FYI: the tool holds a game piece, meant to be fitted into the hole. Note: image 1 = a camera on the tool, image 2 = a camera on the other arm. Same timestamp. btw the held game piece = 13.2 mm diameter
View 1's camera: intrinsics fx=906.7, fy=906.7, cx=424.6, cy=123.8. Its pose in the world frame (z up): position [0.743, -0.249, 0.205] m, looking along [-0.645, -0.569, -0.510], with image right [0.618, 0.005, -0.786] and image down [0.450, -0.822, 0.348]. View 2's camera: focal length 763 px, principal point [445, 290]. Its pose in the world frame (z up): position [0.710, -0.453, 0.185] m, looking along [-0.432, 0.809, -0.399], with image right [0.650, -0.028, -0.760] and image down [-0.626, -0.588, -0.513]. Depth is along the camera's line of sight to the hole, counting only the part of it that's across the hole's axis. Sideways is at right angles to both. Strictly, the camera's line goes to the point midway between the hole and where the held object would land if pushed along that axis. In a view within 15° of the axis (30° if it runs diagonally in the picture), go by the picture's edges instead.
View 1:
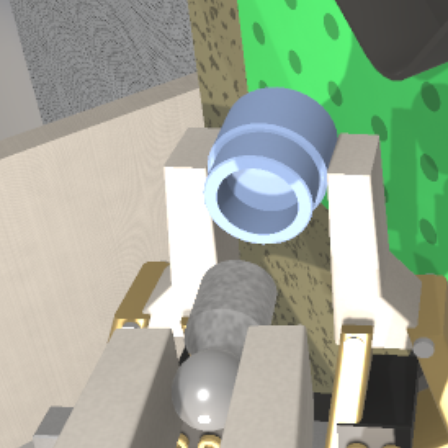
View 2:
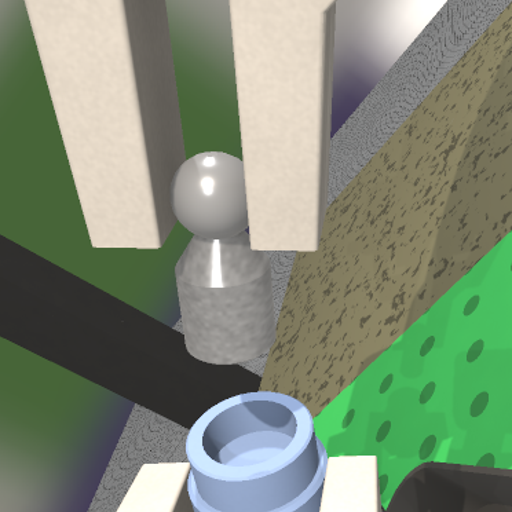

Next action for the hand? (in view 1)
Tilt the game piece's back end 3° to the left and 5° away from the viewer, pivoting on its leading end. Move the game piece 2 mm to the left and 2 mm toward the viewer. Then push it straight in.
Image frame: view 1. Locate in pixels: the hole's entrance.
[257, 202]
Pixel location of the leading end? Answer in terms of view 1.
[239, 289]
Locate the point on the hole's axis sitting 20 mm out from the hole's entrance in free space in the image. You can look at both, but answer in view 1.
[232, 272]
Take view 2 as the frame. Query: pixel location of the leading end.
[231, 341]
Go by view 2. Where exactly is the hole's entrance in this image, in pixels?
[250, 431]
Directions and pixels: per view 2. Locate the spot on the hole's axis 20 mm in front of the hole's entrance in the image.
[228, 338]
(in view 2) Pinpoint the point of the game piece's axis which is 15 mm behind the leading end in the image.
[222, 253]
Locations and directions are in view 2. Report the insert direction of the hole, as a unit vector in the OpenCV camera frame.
[0.02, 0.83, 0.56]
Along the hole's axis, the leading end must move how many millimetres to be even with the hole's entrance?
21 mm
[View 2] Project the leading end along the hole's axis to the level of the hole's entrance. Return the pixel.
[254, 442]
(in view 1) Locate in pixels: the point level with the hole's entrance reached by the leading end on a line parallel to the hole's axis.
[265, 213]
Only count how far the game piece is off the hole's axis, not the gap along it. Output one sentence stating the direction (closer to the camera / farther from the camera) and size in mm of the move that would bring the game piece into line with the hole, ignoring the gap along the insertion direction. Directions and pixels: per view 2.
Move it 3 mm farther from the camera.
